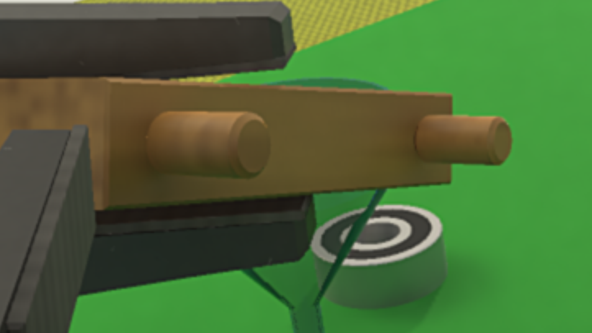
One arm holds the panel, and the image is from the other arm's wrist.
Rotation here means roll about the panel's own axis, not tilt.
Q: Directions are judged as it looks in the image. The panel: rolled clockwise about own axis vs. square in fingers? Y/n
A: Yes
